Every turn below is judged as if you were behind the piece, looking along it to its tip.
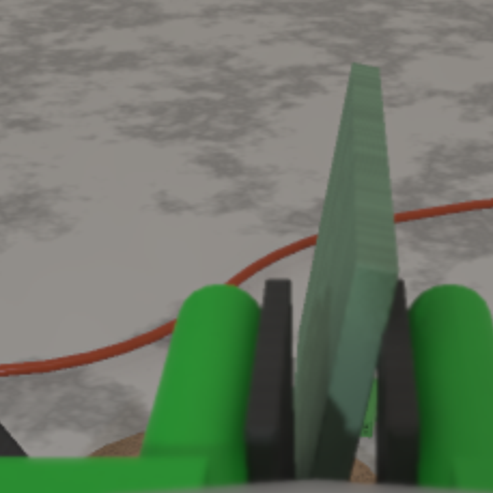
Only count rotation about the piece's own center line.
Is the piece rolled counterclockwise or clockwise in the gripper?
Clockwise

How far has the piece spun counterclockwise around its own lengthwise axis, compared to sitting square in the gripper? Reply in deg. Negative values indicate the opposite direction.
-11

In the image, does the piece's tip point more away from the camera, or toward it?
Away
